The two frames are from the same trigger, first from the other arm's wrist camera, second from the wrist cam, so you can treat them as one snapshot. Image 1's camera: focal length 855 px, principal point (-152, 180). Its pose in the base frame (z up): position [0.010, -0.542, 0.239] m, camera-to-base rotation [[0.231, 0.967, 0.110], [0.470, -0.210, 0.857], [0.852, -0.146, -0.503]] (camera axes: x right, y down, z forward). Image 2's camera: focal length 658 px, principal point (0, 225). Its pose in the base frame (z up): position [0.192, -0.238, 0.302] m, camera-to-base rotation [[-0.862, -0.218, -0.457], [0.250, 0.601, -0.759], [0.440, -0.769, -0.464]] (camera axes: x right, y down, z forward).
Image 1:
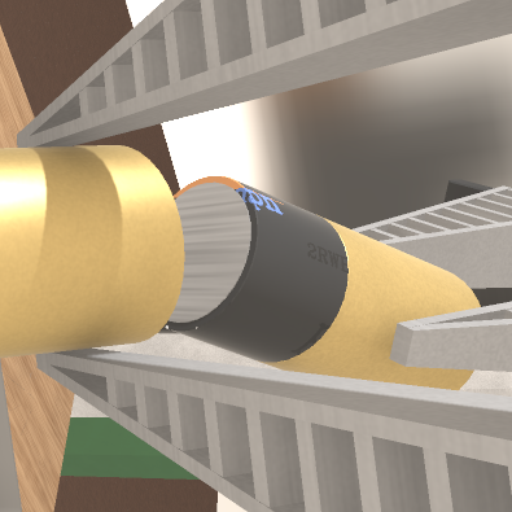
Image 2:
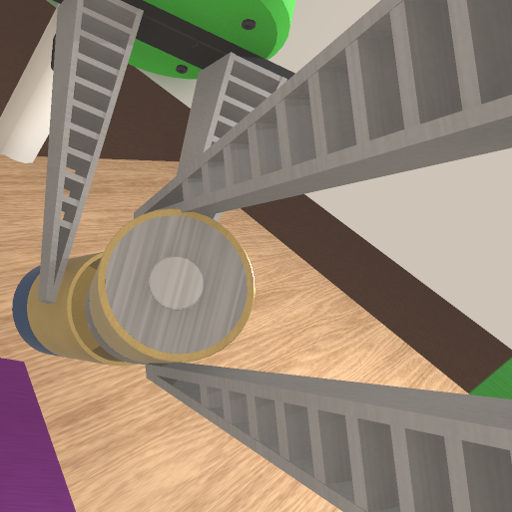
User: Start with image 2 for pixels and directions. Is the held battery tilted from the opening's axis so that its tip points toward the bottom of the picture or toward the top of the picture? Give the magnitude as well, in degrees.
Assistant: Down, 5°

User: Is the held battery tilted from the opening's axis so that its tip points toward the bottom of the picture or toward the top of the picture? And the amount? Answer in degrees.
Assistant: Down, 5°

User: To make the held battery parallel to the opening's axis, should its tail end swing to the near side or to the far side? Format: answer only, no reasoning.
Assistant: Far side

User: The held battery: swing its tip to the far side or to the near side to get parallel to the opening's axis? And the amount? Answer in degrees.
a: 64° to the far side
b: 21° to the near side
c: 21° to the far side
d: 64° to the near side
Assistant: b

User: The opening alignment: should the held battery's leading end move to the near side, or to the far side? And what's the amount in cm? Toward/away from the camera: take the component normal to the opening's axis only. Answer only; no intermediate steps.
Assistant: Far side, 0.29 cm

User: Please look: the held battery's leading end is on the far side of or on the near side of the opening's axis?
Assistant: Near side
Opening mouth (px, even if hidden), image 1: (117, 243)
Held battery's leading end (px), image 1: (192, 251)
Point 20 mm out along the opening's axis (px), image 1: (202, 237)
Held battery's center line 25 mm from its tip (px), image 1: (286, 288)
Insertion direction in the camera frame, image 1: [-0.95, 0.04, -0.30]
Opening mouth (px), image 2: (120, 307)
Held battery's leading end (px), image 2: (140, 309)
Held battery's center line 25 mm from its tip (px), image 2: (151, 300)
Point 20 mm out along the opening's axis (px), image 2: (151, 306)
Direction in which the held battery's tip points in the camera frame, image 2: [0.08, 0.21, 0.97]
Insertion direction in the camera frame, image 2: [-0.28, 0.13, 0.95]
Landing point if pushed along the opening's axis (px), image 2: (112, 309)
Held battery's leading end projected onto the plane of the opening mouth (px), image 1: (114, 257)

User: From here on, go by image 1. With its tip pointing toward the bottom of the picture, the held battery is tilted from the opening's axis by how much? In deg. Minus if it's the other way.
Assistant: -22

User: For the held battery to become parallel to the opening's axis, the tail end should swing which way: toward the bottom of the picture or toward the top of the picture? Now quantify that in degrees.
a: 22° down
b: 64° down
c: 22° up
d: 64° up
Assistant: c
